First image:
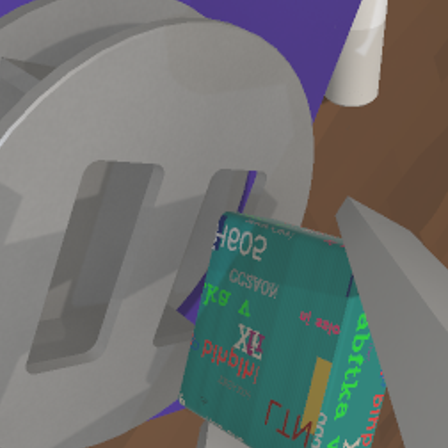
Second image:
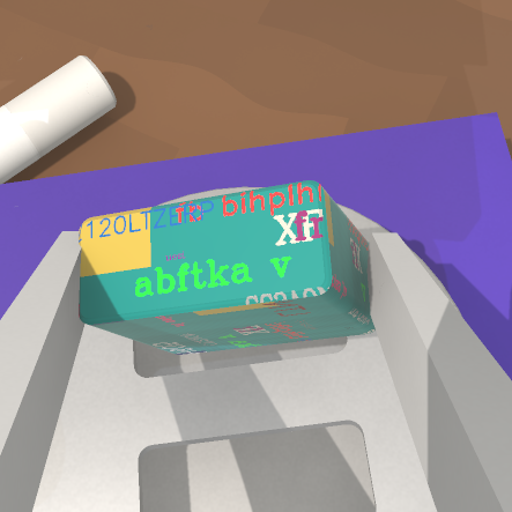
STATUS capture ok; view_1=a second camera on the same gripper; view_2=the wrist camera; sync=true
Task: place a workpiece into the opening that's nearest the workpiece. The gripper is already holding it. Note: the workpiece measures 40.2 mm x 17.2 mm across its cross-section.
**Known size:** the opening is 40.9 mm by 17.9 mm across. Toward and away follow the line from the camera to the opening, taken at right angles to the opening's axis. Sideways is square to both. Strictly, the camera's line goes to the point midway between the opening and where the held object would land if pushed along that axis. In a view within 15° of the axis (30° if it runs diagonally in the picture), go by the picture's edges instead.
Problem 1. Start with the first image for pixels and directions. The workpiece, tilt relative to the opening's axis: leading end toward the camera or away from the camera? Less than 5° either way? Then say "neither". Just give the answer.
away
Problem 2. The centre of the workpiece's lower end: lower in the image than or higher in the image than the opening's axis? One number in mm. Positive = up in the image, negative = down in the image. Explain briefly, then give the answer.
Leading end at [227, 309], opening at [210, 260]
Gap along the axis ≈ 8.4 mm
Pushed straight in, it lands at [199, 289]
Its miss has a component of 29.8 px down in the image
Scale that way ≈ 4.77 px/mm
Offset = 29.8 / 4.77 = 6.2 mm
Final answer: -6.2
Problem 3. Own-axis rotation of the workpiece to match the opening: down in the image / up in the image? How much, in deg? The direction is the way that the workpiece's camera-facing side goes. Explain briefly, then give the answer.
Across its leading end, its midline runs from [206, 398] to [248, 218]
Matched to the opening, that would run from [212, 397] to [242, 217]
So it's rolled about 5° up in the image
Final answer: 5° down
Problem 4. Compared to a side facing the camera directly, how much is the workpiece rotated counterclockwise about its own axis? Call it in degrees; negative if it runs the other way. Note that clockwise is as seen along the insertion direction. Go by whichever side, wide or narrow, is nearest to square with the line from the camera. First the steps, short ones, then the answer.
Across its leading end, its midline runs from [206, 398] to [248, 218]
Square to the camera, that would run from [189, 396] to [265, 224]
So it's rolled about 15° counterclockwise
Final answer: 15
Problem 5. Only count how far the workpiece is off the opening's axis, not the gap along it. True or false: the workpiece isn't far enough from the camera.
False
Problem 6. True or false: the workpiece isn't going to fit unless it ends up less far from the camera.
True
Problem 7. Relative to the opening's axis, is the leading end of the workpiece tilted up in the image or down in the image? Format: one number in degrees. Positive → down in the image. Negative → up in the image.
9
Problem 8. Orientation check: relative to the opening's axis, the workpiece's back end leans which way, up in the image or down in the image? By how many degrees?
9° up
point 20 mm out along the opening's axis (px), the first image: [280, 308]
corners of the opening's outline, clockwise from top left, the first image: [214, 168], [270, 172], [206, 336], [149, 349]
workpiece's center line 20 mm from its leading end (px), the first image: [297, 340]
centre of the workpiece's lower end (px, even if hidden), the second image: [269, 298]
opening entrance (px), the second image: [236, 320]
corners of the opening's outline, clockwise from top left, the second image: [130, 292], [334, 264], [349, 351], [134, 379]
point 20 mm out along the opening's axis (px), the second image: [223, 279]
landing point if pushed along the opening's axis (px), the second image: [272, 315]
